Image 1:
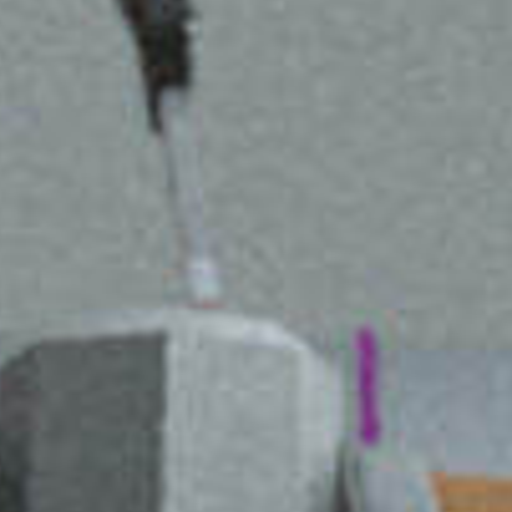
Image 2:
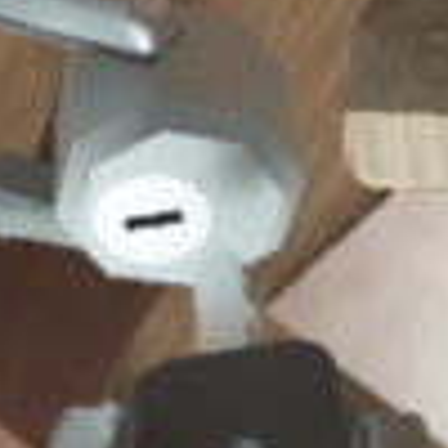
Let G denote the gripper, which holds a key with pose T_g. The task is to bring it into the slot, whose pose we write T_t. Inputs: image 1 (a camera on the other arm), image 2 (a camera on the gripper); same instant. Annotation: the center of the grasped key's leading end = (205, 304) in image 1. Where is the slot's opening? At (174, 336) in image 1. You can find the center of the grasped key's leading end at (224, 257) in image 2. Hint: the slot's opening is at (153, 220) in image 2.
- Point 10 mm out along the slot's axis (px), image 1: (177, 219)
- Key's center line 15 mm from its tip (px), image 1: (178, 143)
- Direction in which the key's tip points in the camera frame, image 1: [0.16, 0.96, -0.23]
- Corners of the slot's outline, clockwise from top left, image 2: (119, 216), (182, 207), (186, 223), (124, 233)
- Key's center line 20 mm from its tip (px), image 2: (234, 369)
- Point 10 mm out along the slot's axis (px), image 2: (157, 283)
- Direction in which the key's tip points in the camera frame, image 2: [-0.09, -0.60, 0.80]
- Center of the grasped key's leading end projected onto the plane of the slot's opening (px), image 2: (221, 227)
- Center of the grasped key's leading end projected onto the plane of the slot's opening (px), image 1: (204, 359)

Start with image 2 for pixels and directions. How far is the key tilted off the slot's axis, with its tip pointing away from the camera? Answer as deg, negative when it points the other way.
10

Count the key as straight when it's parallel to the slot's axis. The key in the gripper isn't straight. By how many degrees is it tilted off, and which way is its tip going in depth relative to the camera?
10°, tip away from the camera
